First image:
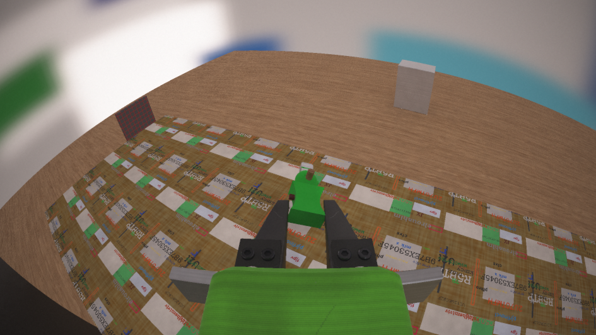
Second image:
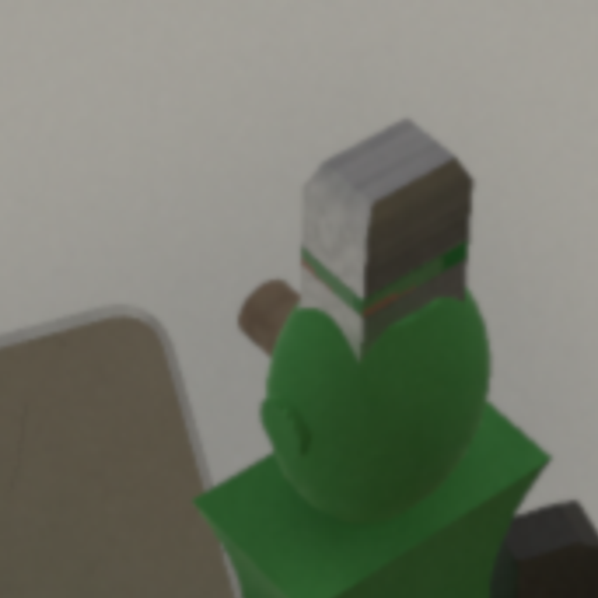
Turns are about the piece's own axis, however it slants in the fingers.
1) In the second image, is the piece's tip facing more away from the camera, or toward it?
toward

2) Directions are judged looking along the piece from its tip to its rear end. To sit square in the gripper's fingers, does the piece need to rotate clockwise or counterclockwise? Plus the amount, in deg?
clockwise, 17°

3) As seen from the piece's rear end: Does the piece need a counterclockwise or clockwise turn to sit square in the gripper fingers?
counterclockwise

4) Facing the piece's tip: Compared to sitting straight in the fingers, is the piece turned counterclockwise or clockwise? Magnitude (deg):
counterclockwise, 17°

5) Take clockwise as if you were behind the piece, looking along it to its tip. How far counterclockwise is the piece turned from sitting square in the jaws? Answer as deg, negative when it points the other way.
-17
